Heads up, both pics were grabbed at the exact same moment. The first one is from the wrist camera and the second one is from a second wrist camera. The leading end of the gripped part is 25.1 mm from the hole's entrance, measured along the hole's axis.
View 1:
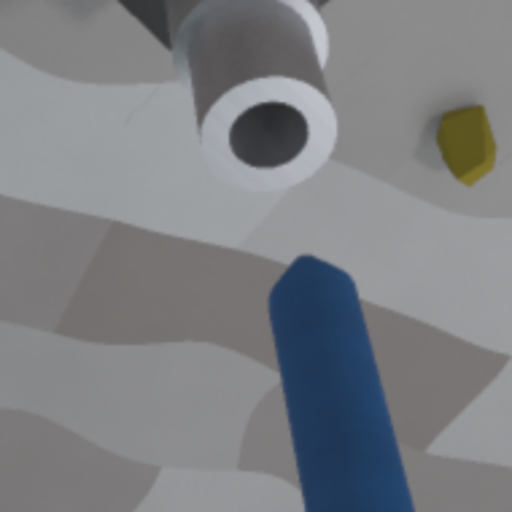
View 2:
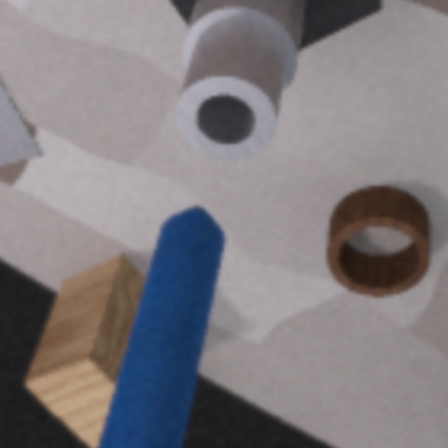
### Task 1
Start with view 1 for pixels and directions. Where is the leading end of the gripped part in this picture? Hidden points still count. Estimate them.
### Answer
(305, 264)
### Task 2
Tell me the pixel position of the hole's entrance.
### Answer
(269, 135)
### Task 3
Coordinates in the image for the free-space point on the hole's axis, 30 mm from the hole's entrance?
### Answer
(303, 295)
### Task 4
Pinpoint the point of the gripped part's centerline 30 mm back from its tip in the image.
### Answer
(351, 472)
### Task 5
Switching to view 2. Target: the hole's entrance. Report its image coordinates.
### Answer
(225, 119)
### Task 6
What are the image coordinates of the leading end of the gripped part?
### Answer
(198, 213)
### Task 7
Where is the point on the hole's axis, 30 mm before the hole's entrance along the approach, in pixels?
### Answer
(199, 234)
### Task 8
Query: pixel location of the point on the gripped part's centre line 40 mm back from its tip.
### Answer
(148, 413)
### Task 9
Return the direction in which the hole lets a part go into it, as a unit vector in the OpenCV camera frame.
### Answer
[0.21, -0.44, 0.87]
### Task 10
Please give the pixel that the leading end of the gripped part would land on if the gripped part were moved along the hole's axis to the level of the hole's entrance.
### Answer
(220, 119)
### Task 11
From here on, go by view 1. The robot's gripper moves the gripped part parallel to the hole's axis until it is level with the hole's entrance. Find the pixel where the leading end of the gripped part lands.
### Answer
(276, 134)
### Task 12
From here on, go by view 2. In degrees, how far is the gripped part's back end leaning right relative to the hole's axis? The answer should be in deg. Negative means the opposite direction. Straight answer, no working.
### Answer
0.0
